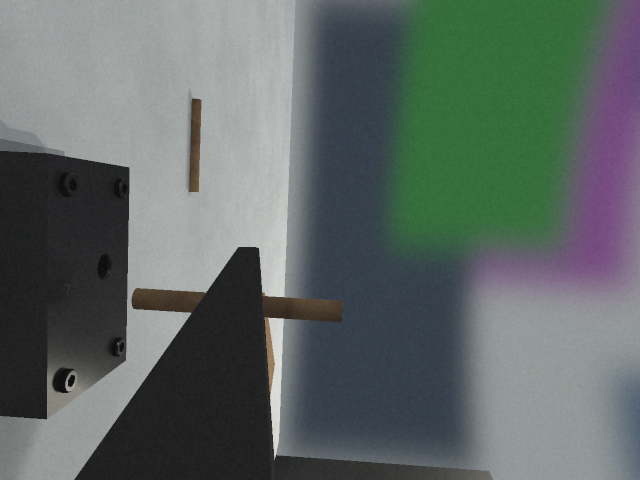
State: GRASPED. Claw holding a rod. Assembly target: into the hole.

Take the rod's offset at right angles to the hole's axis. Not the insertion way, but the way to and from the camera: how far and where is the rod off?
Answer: 1.3 mm too close to the camera

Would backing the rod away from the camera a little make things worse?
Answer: No

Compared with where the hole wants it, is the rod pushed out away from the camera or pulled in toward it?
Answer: Pulled in

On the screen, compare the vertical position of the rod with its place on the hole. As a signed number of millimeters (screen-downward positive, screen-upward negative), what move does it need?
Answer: -6.8 mm
